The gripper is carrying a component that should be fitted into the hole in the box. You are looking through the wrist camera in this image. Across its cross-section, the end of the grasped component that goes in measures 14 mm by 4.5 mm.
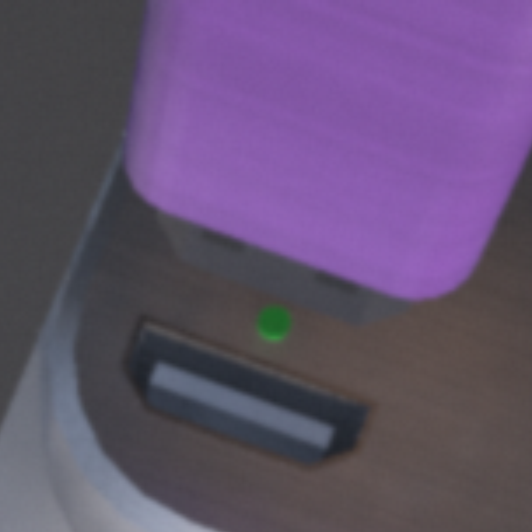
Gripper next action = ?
It's lined up and straight, so slide it straight in.
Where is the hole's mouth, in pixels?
[243, 400]
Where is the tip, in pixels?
[284, 259]
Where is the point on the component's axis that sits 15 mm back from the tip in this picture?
[326, 121]
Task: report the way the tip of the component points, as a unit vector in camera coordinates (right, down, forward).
[-0.01, 0.22, 0.98]
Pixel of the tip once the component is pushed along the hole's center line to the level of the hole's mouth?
[241, 398]
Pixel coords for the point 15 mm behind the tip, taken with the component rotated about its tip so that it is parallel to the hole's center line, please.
[325, 120]
